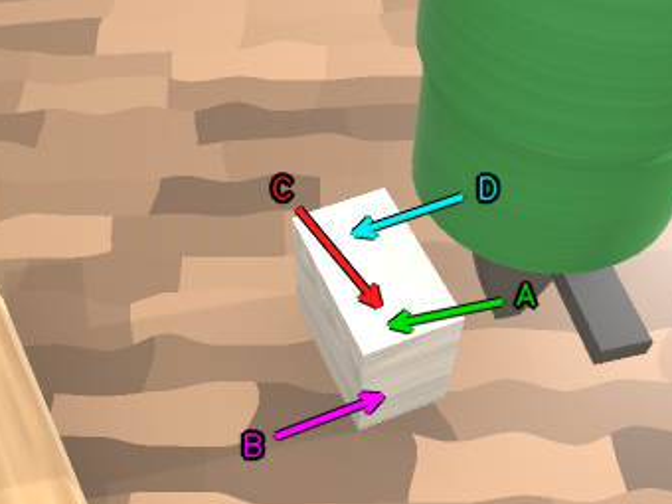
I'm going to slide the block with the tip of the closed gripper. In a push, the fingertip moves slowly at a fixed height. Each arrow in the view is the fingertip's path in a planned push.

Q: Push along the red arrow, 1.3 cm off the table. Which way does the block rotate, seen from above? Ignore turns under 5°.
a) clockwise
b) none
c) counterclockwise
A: a
